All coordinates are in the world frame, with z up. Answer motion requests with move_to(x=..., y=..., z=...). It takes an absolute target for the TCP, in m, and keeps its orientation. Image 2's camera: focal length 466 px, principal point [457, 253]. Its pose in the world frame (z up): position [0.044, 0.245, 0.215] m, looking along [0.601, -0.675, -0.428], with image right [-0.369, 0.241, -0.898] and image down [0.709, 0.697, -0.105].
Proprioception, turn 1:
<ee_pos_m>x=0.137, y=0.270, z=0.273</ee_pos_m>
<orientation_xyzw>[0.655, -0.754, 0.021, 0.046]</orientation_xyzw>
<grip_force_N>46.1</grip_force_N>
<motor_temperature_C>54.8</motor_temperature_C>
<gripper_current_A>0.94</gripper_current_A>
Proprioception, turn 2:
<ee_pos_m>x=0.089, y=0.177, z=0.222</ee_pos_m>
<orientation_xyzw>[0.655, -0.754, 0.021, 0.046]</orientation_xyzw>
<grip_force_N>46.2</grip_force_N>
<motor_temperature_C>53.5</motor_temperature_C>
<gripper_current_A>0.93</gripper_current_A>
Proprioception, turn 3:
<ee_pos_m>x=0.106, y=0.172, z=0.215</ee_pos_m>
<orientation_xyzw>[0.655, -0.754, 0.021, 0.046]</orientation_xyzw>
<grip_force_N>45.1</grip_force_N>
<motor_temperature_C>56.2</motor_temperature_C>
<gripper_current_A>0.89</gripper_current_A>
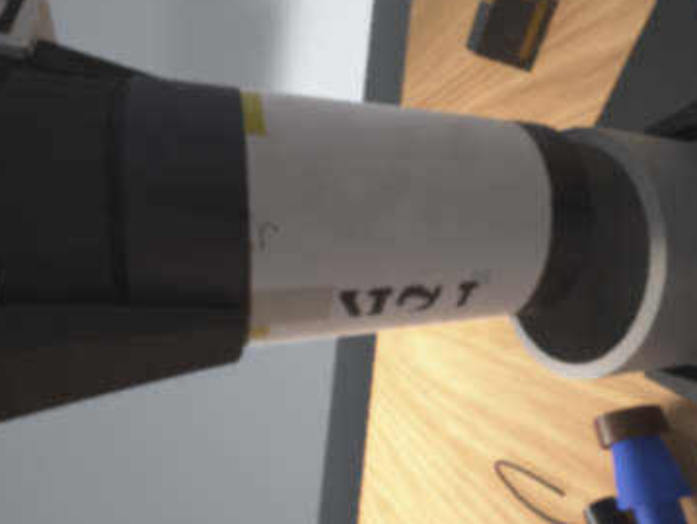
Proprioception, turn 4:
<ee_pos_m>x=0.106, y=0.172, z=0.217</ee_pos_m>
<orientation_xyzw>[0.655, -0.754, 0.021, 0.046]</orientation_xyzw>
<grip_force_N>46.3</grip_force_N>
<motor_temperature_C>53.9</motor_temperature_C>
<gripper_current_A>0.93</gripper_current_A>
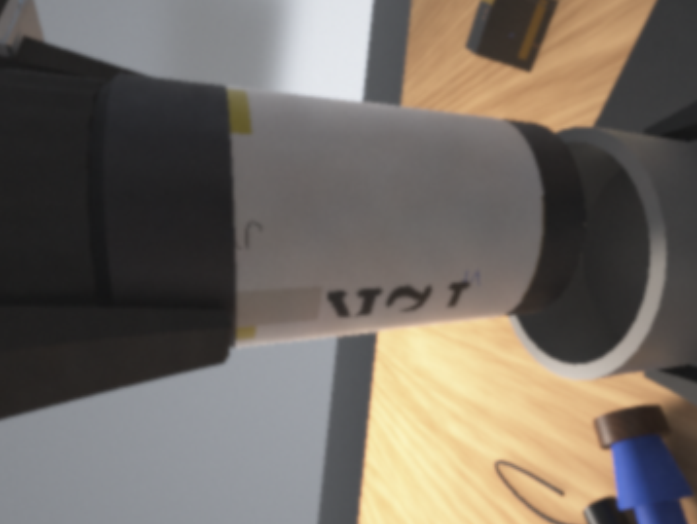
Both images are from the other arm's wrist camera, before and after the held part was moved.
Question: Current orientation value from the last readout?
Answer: [0.655, -0.754, 0.021, 0.046]
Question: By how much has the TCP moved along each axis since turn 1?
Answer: x=-0.031, y=-0.098, z=-0.056
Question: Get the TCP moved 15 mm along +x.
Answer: move_to(x=0.121, y=0.172, z=0.217)
